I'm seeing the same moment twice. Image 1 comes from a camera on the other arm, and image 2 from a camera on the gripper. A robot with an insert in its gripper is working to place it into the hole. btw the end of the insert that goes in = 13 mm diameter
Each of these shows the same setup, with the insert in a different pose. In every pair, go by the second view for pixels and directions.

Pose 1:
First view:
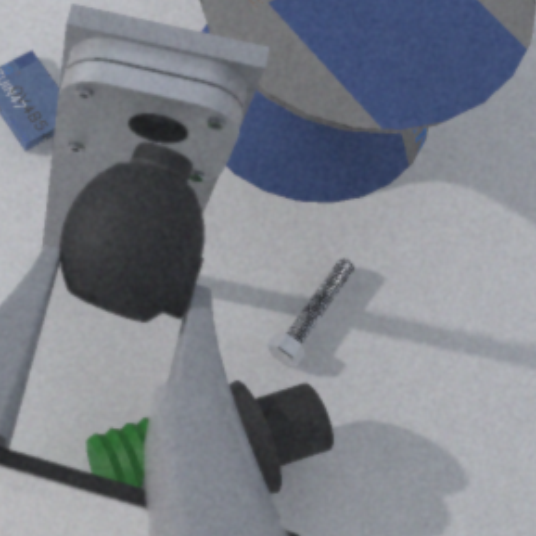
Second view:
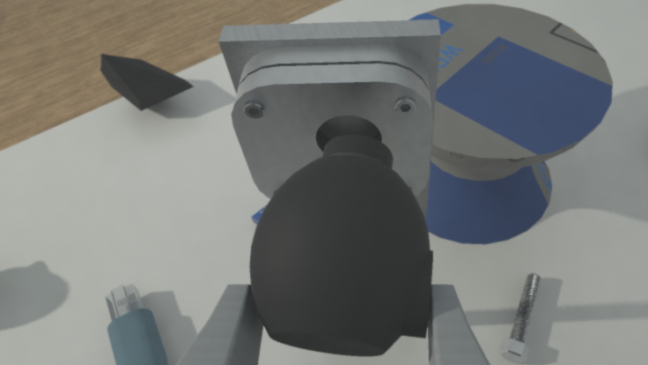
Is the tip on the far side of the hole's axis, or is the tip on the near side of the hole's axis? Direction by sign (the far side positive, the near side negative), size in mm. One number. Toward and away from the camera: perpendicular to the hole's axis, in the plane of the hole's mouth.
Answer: -5.4
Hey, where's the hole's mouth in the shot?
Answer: (348, 139)
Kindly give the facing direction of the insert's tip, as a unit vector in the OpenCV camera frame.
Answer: [0.12, -0.88, 0.45]

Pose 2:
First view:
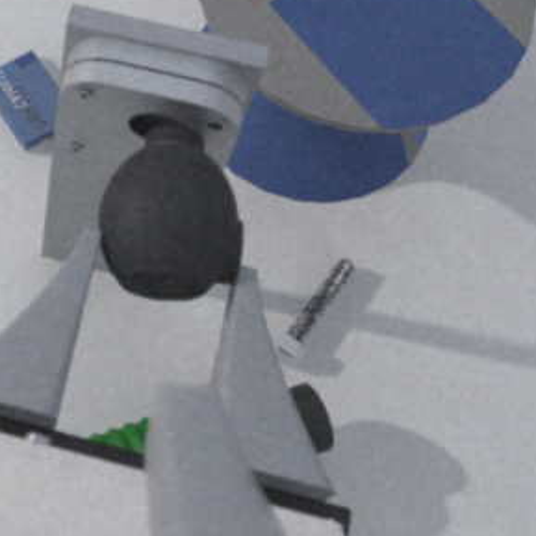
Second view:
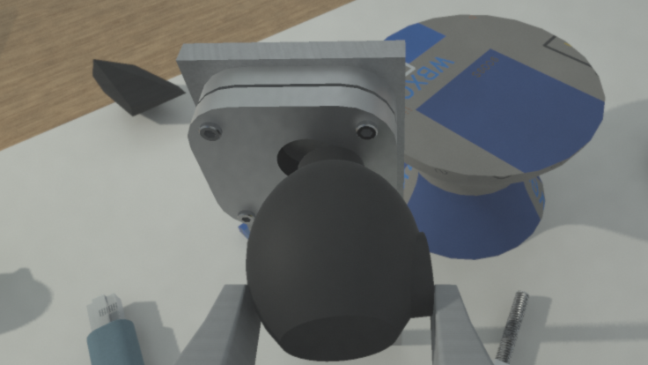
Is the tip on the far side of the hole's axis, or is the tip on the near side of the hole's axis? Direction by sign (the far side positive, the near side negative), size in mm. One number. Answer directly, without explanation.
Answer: -0.9
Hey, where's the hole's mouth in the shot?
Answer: (311, 162)
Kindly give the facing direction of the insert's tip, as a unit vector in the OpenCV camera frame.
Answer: [-0.10, -0.78, 0.62]

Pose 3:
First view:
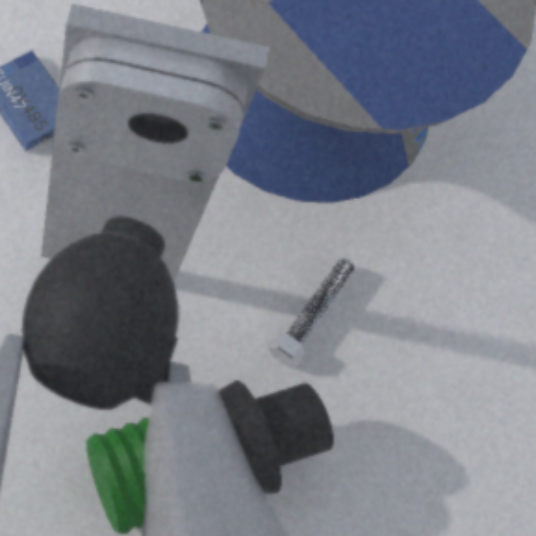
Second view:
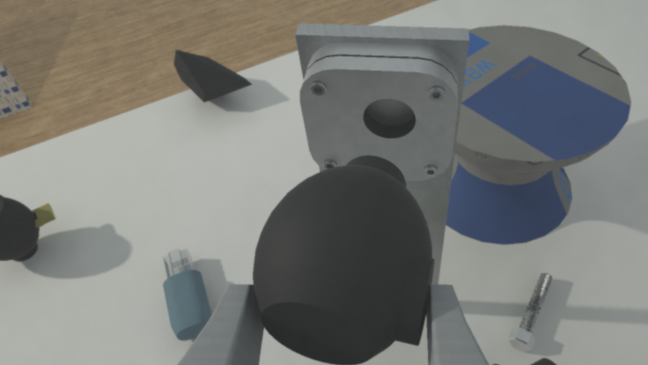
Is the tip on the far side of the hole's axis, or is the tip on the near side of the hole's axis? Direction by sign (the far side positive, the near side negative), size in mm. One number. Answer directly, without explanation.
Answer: -10.9
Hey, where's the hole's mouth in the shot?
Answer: (389, 119)
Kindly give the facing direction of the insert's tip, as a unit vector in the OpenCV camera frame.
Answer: [0.25, -0.69, 0.68]

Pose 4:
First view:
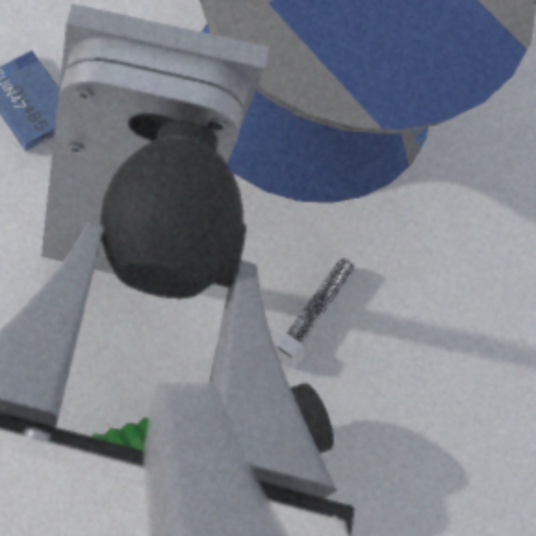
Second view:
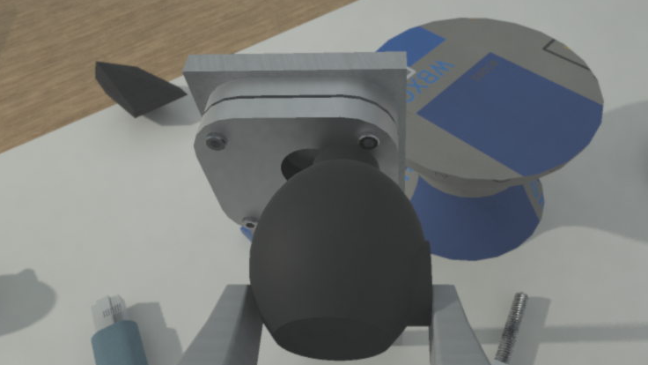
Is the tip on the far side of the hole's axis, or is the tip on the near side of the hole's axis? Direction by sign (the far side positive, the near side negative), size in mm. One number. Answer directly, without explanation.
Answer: -4.0
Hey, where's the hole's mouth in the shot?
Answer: (314, 171)
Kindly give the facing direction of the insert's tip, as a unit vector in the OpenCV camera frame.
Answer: [0.02, -0.78, 0.62]

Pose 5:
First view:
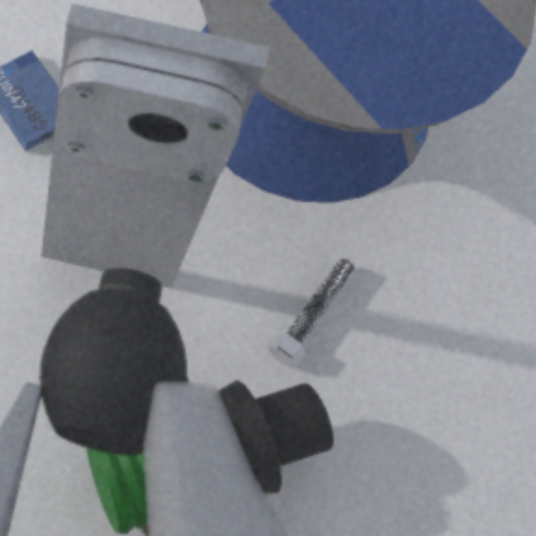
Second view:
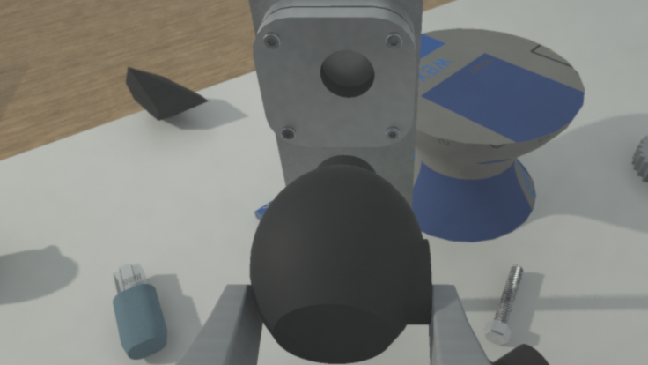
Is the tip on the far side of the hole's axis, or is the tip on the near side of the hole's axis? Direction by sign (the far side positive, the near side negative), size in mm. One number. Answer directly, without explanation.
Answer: 2.3
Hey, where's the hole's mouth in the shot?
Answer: (347, 74)
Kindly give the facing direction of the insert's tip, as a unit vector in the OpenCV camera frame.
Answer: [0.00, -0.70, 0.72]

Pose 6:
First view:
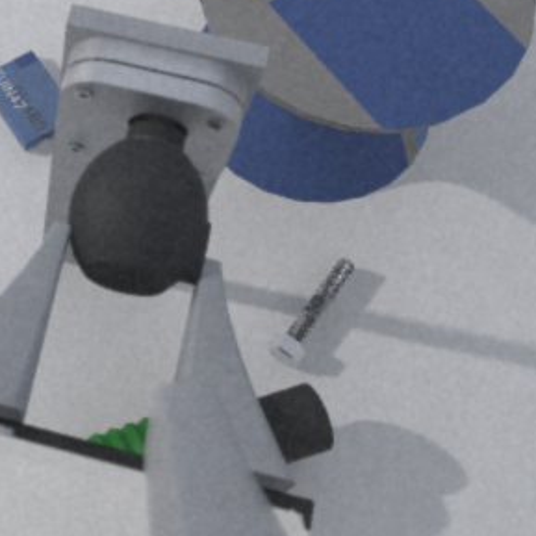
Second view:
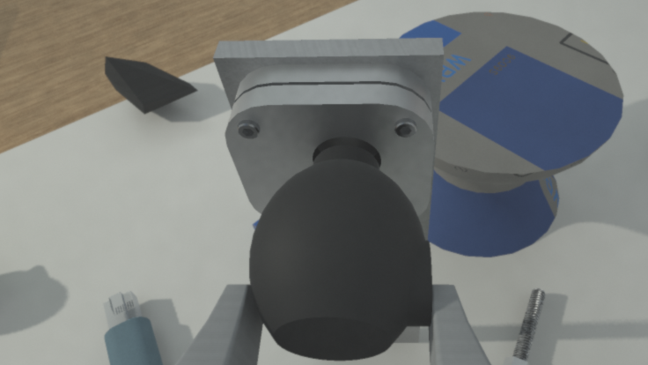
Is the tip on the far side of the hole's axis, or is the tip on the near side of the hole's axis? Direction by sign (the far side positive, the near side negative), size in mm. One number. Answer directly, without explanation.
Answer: 0.0
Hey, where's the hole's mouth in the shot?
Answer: (346, 160)
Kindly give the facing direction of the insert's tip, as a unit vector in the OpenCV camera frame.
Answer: [0.02, -0.78, 0.62]
